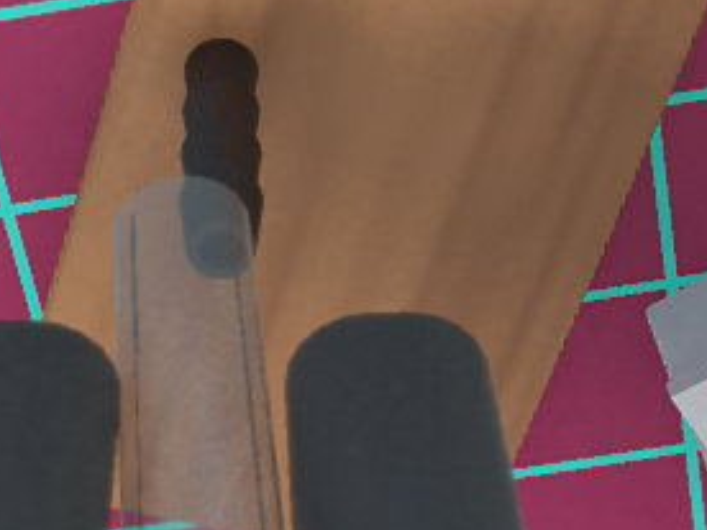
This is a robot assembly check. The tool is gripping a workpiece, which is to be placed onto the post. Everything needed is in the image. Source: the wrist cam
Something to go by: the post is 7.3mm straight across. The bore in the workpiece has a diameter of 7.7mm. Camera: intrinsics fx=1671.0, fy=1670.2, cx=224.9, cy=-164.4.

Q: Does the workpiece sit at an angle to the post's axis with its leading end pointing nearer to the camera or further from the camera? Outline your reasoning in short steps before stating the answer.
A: If it were straight, the workpiece would be seen about 35° from end-on
It's seen about 45° from end-on
Its back end leans 45 - 35 = 10° further from the camera, so its leading end points nearer to the camera
Final answer: Nearer

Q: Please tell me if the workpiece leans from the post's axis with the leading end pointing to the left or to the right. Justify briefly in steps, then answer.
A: Leading end at [181, 223]
20 mm back along its center line: [196, 443]
If it were straight, that would be at [174, 405]
The difference has a component of 22.7 px to the right
At about 15.48 px/mm, that's 22.7 / 15.48 = 1.5 mm
Its back end leans asin(1.5 / 20) = 4° that way, so its leading end points to the left
Final answer: Left

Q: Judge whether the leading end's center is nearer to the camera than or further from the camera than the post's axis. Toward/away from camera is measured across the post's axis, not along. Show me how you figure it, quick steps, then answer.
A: Leading end at [181, 223], post at [221, 250]
Gap along the axis ≈ 8.1 mm
Pushed straight on, it lands at [183, 163]
Its miss has a component of 86.3 px nearer to the camera
Scale that way ≈ 10.49 px/mm
Offset = 86.3 / 10.49 = 8.2 mm
Final answer: Nearer

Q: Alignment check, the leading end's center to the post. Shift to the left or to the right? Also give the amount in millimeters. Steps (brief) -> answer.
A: Leading end at [181, 223], post at [221, 250]
Gap along the axis ≈ 8.1 mm
Pushed straight on, it lands at [183, 163]
Its miss has a component of 39.3 px to the left
Scale that way ≈ 12.39 px/mm
Offset = 39.3 / 12.39 = 3.2 mm
Final answer: Right, 3.2 mm

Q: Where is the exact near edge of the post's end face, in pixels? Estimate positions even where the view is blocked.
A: [221, 221]

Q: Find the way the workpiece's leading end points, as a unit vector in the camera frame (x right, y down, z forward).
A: [-0.07, -0.52, 0.85]
